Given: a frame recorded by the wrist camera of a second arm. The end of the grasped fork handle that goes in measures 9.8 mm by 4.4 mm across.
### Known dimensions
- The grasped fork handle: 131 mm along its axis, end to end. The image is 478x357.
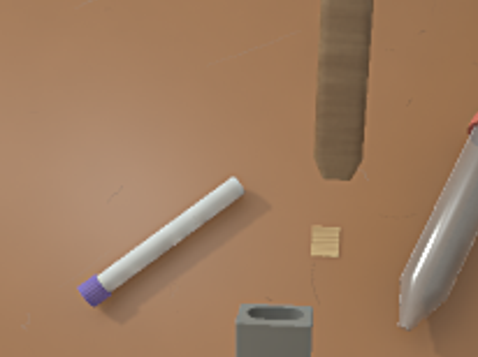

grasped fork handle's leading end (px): (336, 179)
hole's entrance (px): (275, 313)
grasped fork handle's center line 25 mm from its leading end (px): (344, 42)
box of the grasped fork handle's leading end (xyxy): [322, 177, 351, 180]
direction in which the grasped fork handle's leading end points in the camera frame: [-0.05, 0.93, 0.37]
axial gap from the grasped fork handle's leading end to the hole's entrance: 30 mm
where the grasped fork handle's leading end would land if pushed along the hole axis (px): (328, 316)
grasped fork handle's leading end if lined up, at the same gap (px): (278, 175)
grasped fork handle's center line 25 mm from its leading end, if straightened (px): (344, 42)
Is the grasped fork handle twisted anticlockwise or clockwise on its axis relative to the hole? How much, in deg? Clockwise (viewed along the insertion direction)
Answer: clockwise, 4.6°
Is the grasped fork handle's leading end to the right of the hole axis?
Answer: yes
